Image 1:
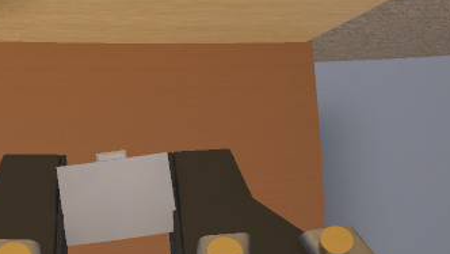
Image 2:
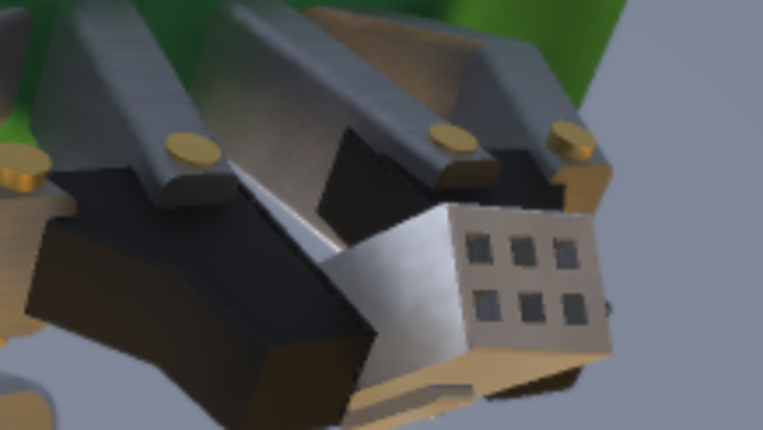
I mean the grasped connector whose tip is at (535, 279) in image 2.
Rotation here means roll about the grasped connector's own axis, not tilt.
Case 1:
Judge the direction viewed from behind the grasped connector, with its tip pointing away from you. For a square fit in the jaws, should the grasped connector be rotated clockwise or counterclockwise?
Clockwise

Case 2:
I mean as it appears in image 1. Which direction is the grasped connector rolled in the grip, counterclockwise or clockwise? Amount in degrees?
7 degrees counterclockwise
